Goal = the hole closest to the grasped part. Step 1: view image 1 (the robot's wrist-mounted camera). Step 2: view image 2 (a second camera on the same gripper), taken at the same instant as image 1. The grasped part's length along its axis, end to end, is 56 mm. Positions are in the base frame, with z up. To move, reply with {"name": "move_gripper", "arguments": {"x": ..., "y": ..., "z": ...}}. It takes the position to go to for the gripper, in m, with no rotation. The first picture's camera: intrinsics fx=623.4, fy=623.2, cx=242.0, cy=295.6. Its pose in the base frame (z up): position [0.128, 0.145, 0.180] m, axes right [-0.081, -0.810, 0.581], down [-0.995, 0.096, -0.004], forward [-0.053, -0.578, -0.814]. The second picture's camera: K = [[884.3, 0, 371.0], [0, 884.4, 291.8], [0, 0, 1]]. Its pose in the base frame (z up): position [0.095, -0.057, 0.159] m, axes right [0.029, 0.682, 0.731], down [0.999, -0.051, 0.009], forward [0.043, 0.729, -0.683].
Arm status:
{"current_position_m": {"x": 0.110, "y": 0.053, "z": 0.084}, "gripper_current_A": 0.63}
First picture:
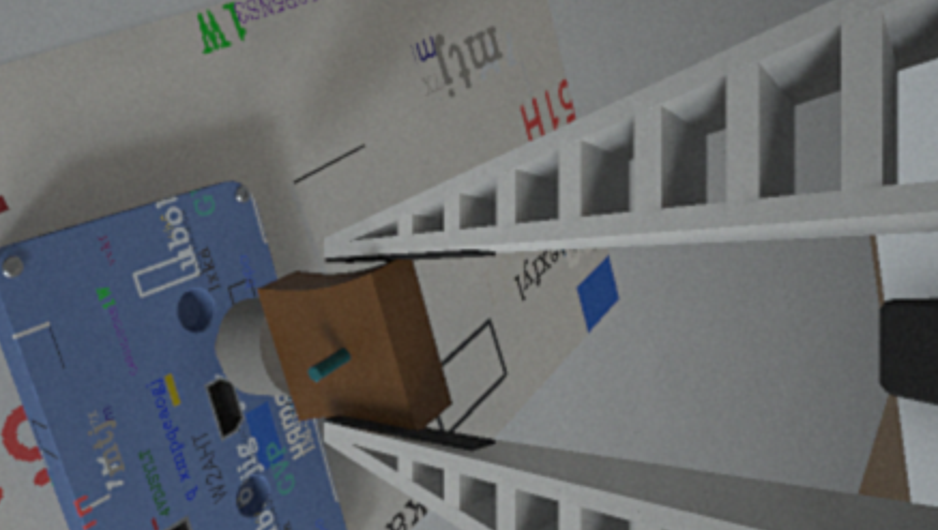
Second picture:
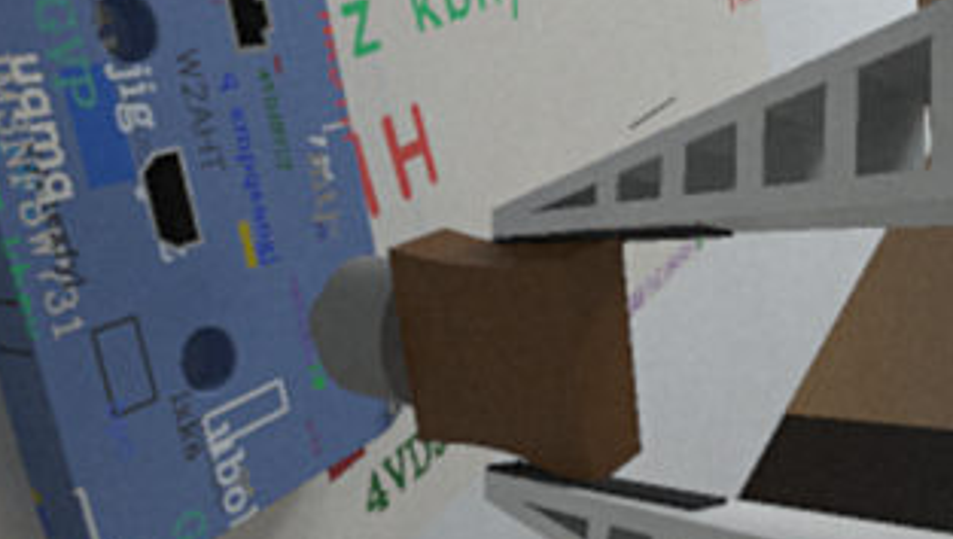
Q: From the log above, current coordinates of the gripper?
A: {"x": 0.110, "y": 0.053, "z": 0.084}
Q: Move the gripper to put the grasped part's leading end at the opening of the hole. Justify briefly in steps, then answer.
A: Now at {"x": 0.110, "y": 0.053, "z": 0.084}
Move by {"x": 0.008, "y": -0.007, "z": -0.028}
x: 0.110 + 0.008 = 0.118
y: 0.053 - 0.007 = 0.046
z: 0.084 - 0.028 = 0.056
Final answer: {"name": "move_gripper", "arguments": {"x": 0.118, "y": 0.046, "z": 0.056}}
